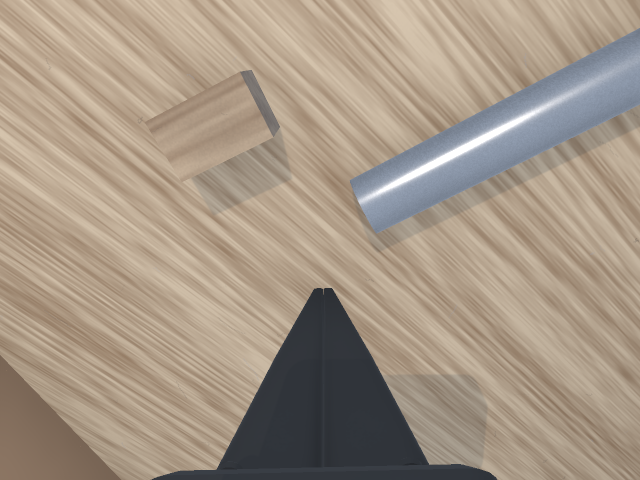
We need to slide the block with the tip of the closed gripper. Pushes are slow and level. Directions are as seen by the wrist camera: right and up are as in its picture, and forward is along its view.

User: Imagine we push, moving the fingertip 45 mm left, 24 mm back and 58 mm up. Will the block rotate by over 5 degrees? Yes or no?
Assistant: Yes

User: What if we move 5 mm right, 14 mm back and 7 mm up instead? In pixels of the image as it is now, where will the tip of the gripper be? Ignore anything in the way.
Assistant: [336, 287]
